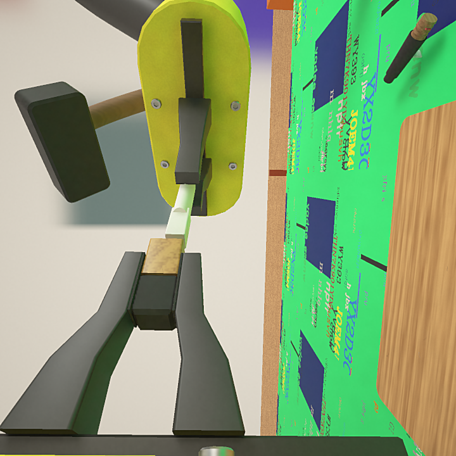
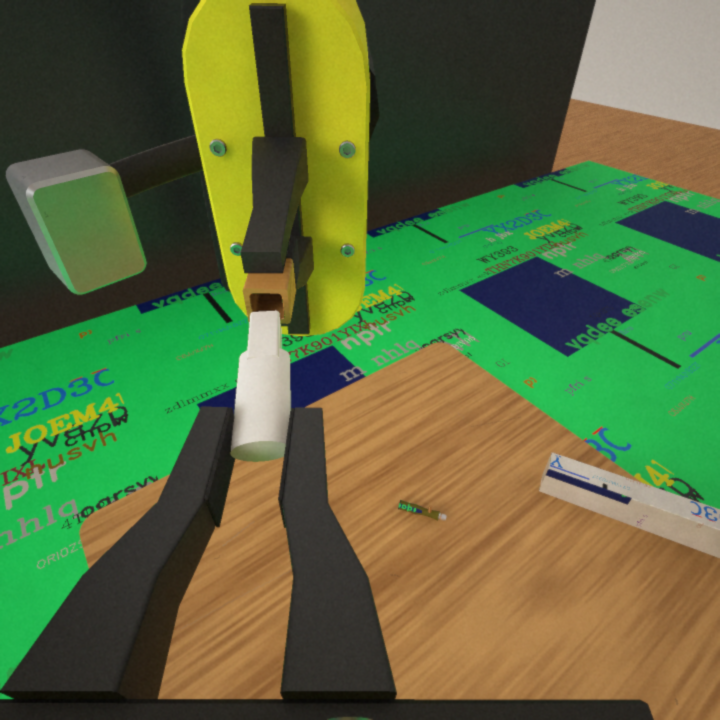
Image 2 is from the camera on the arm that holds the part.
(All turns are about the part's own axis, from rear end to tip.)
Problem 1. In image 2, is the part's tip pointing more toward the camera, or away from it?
away

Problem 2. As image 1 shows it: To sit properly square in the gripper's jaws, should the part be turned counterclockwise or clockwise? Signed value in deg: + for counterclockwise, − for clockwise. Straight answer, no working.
0
